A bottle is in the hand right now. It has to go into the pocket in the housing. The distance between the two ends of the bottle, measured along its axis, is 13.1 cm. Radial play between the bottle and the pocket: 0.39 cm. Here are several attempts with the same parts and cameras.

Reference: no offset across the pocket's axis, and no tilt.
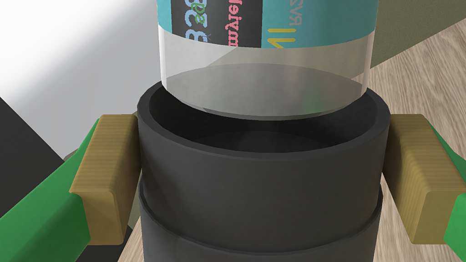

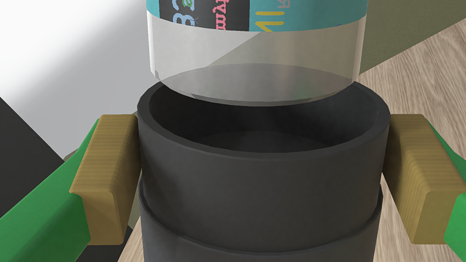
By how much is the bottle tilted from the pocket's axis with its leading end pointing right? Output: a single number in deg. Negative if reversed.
0
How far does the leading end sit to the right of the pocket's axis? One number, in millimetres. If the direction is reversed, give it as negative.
-3
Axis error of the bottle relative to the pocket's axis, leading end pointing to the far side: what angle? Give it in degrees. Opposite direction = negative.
0
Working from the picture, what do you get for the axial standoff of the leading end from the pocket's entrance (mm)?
9

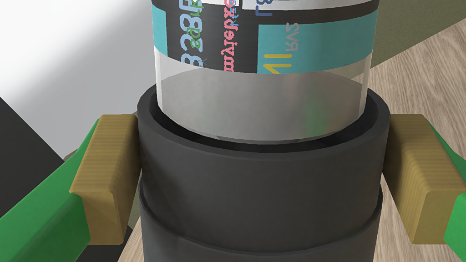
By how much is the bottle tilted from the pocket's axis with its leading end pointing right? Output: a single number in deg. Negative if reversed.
0
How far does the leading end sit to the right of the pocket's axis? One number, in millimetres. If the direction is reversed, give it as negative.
-1
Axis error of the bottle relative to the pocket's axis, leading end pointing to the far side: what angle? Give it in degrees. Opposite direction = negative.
0
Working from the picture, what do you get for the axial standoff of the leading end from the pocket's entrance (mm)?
1

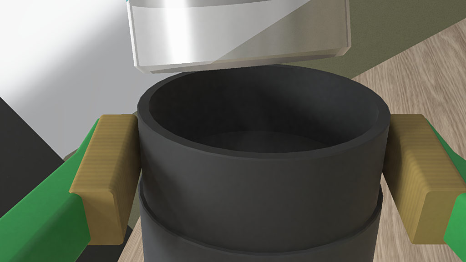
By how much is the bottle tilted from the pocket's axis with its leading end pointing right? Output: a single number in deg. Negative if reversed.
6
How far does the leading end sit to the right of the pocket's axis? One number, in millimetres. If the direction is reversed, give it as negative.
-6
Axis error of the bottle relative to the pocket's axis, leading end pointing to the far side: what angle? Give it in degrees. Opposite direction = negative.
-16
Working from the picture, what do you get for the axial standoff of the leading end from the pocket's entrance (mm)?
12

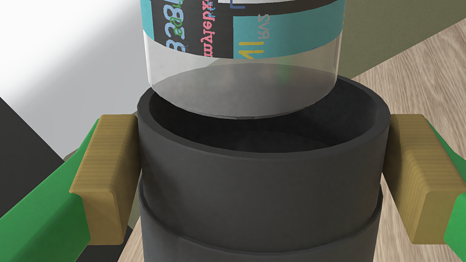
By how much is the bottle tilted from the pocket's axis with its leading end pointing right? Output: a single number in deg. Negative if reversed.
0
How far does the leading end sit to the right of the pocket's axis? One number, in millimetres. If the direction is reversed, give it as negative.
-6
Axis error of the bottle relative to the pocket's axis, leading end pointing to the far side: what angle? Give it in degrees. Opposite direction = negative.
6
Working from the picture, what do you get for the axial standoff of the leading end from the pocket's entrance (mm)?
3
